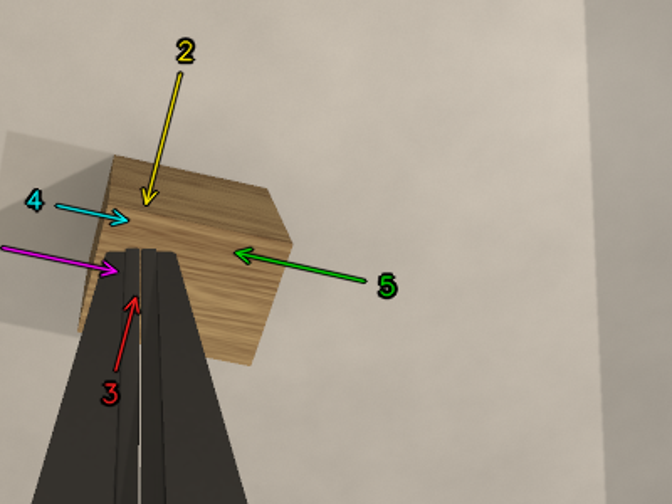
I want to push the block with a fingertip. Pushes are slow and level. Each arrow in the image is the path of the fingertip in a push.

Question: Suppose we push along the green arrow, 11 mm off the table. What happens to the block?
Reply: It slides along with almost no turn.
